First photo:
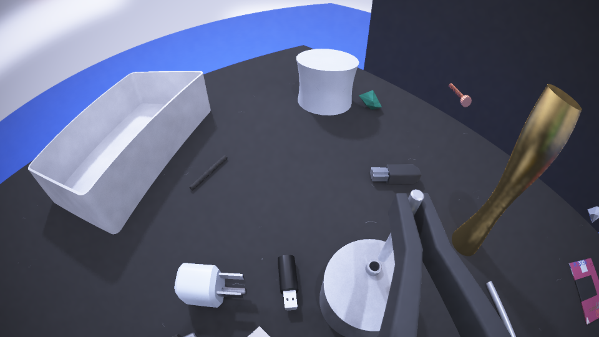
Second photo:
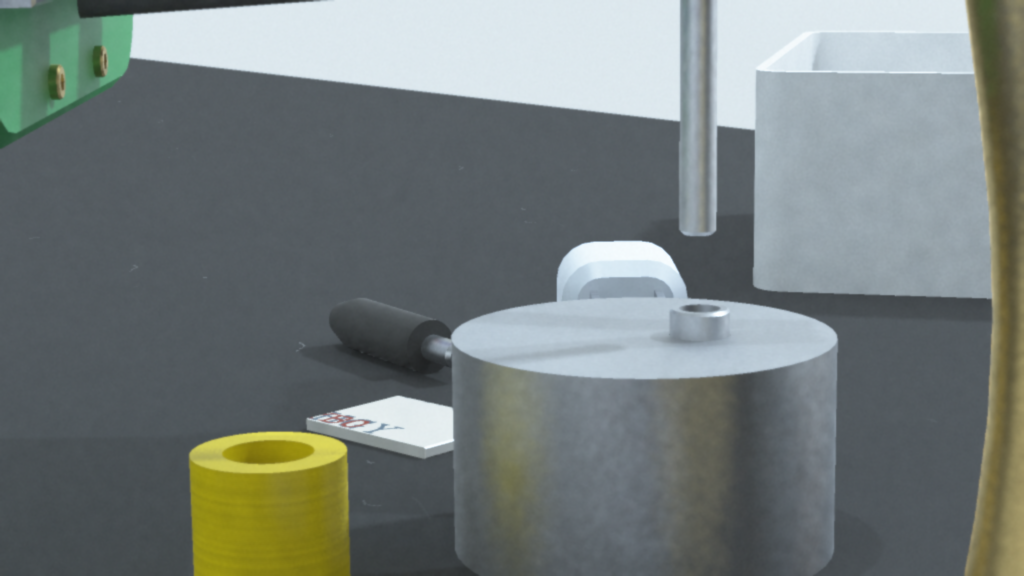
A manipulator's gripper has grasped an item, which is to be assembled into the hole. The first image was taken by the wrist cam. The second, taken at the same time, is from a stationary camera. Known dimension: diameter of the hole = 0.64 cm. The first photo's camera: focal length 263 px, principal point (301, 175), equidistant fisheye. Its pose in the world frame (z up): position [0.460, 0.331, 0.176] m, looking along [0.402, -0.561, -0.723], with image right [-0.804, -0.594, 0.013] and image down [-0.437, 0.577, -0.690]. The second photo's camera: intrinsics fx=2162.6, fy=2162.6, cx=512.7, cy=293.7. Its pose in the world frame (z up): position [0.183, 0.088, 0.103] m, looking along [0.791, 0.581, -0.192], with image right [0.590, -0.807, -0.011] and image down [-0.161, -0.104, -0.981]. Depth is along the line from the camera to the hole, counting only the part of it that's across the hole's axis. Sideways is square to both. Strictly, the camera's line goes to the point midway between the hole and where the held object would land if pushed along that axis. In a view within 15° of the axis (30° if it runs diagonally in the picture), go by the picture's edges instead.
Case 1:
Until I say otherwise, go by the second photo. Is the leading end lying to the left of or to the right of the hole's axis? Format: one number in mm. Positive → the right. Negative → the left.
0
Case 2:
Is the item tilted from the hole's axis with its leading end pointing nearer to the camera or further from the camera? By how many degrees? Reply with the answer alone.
0°
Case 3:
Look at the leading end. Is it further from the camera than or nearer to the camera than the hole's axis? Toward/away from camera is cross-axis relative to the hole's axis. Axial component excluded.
Nearer
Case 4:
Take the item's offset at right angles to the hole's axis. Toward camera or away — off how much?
1 mm toward the camera.
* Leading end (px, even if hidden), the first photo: (382, 258)
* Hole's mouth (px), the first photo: (374, 266)
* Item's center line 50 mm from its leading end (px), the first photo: (414, 201)
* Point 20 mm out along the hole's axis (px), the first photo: (383, 250)
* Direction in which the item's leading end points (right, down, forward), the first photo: [-0.01, 0.69, 0.72]
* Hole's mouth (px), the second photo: (699, 308)
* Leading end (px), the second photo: (697, 233)
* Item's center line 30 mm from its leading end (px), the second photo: (698, 33)
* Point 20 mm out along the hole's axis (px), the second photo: (700, 178)
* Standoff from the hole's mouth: 12 mm
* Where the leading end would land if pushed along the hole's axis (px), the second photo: (697, 310)
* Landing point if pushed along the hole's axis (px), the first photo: (377, 266)
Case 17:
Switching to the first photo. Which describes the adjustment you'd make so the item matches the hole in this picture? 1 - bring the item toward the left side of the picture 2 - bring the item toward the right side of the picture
1
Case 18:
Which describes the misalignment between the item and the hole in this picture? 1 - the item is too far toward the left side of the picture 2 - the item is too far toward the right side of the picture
2
